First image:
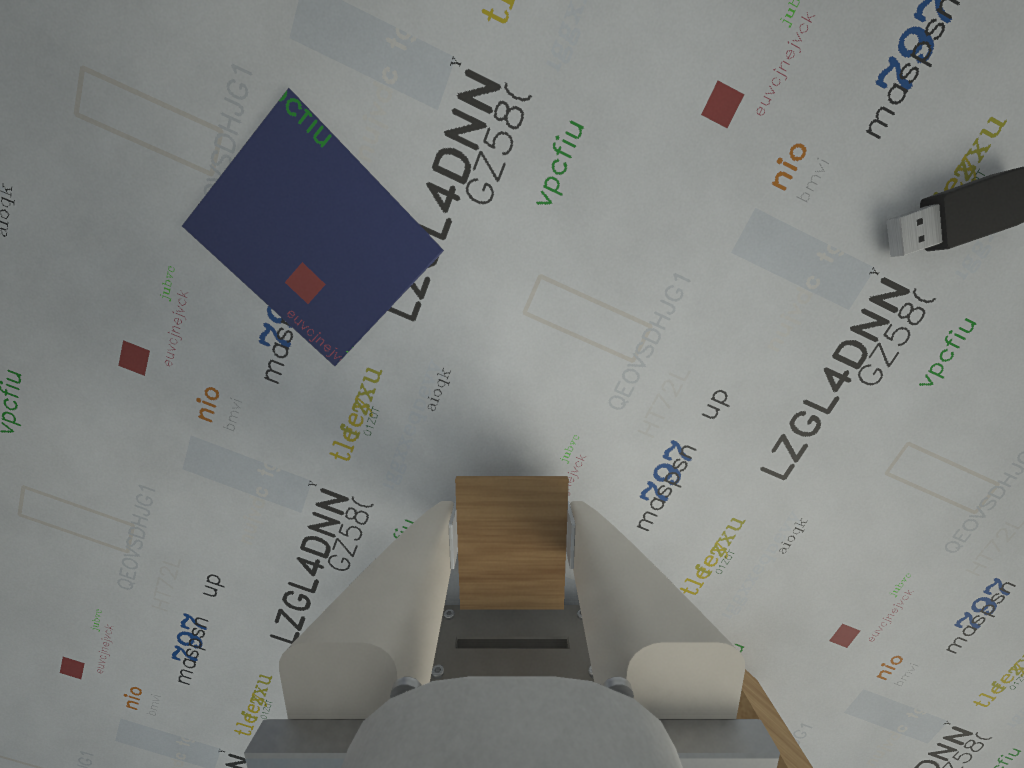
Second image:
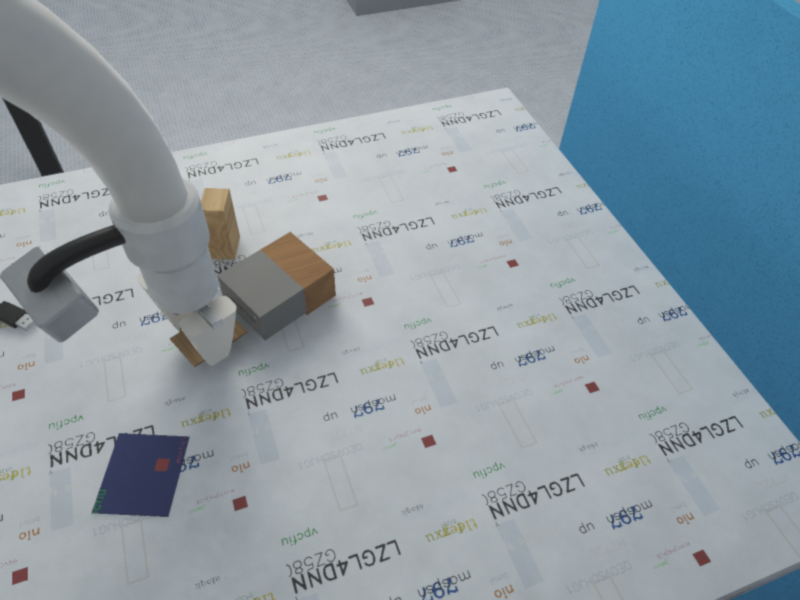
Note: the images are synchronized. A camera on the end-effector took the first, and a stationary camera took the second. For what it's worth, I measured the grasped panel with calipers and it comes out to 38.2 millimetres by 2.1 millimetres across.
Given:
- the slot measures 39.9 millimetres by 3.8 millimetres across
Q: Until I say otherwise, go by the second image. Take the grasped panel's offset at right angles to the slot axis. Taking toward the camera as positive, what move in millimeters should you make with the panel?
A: 5 mm
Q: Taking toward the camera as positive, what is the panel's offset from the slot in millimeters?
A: -5 mm
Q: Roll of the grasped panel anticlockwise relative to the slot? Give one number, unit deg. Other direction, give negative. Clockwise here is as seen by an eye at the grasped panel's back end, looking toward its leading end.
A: 0
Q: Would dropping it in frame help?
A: No
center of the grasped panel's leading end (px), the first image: (512, 607)
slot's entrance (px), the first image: (512, 642)
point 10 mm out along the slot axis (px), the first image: (512, 619)
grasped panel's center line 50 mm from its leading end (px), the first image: (512, 485)
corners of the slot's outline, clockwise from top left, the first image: (457, 637), (566, 637), (568, 647), (455, 647)
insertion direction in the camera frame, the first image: [0.00, 0.97, 0.23]
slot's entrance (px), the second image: (241, 308)
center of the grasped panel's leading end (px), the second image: (234, 318)
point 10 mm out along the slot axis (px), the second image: (231, 315)
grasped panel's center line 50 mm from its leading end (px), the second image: (184, 350)
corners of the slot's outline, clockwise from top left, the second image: (227, 294), (254, 321), (255, 323), (228, 297)
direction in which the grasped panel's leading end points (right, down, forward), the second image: [0.72, -0.52, 0.46]
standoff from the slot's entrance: 0.009 m
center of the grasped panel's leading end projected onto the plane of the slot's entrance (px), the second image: (242, 313)
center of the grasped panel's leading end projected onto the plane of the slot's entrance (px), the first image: (512, 626)
